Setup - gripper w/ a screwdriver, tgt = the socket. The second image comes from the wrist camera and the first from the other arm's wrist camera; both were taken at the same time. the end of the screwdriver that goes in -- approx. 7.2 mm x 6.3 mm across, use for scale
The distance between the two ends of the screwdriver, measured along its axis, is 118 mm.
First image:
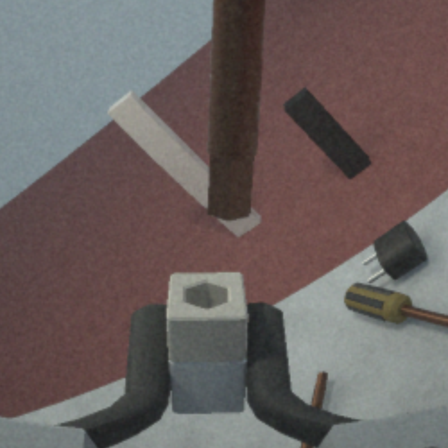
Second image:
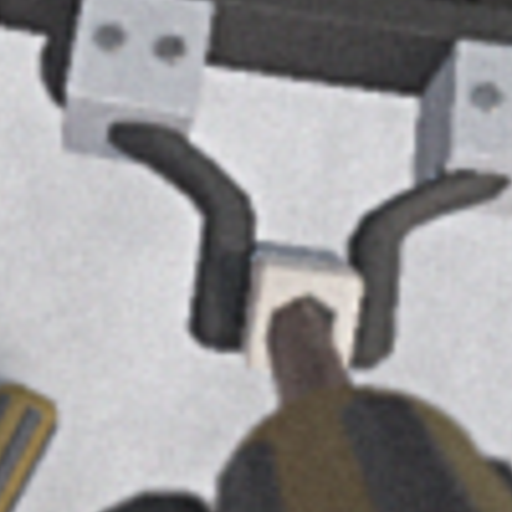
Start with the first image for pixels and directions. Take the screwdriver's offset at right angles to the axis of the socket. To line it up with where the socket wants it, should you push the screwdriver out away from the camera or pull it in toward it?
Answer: Push out

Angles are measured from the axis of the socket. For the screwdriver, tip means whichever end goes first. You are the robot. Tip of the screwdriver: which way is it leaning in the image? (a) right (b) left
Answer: b

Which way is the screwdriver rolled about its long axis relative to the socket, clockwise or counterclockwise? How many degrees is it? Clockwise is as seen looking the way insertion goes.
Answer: Clockwise, 4.1 degrees
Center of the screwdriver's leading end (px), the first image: [228, 212]
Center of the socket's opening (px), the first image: [206, 293]
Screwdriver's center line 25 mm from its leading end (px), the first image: [237, 49]
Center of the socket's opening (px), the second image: [304, 323]
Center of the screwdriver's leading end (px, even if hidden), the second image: [294, 329]
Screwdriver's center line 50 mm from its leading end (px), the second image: [330, 441]
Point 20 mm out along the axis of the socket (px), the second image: [325, 356]
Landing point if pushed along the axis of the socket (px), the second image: [279, 303]
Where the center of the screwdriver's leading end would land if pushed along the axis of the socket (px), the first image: [228, 300]

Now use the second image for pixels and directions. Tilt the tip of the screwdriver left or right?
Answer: Left

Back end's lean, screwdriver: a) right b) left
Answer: b
